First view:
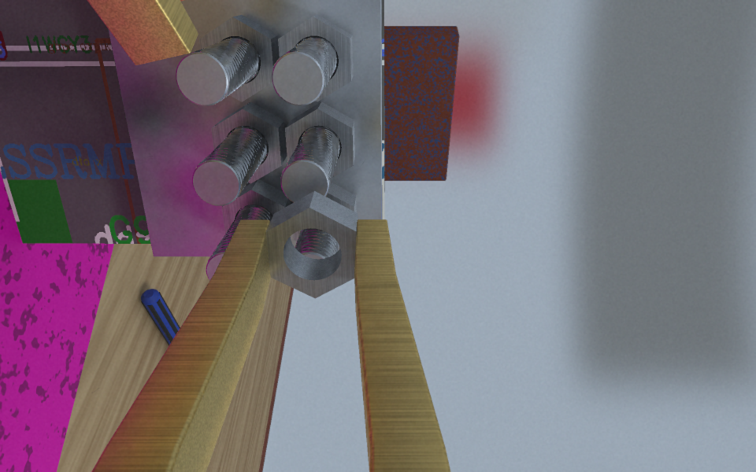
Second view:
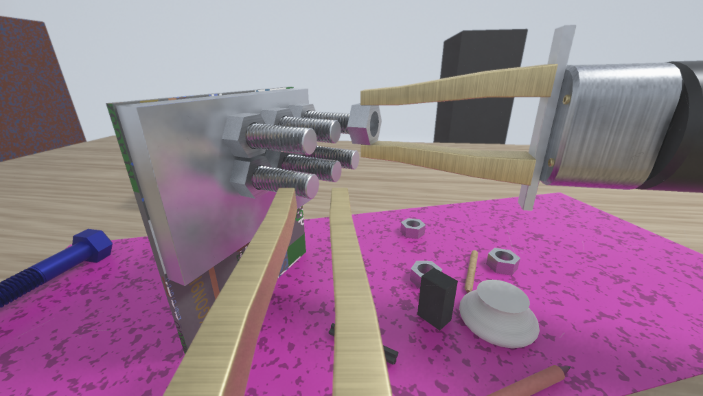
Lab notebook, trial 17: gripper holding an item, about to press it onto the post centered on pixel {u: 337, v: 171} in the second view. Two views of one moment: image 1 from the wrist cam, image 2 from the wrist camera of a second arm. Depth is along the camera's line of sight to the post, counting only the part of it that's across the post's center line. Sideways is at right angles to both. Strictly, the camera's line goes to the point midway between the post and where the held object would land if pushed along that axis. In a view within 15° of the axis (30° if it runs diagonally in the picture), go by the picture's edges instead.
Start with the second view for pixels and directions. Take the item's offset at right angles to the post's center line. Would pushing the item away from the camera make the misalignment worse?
Yes

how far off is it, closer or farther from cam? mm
farther, 4.7 mm

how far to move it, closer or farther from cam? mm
closer, 4.7 mm

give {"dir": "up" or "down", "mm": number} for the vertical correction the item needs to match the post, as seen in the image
{"dir": "down", "mm": 34.9}

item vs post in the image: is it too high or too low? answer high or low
high

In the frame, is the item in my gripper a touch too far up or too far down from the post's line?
up
